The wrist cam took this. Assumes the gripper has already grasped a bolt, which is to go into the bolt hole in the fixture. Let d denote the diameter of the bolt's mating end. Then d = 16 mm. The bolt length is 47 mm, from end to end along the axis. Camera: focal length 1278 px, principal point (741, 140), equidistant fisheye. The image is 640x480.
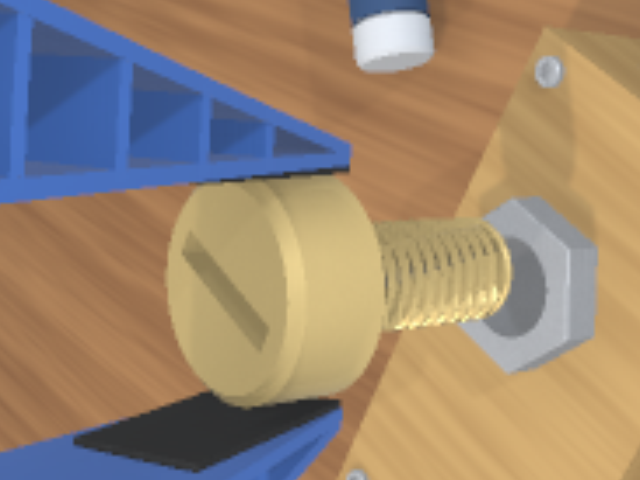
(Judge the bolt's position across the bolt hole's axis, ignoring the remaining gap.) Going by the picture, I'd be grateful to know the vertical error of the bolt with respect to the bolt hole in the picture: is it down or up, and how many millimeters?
Up, 3.3 mm
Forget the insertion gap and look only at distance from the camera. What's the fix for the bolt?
Move it away from the camera.
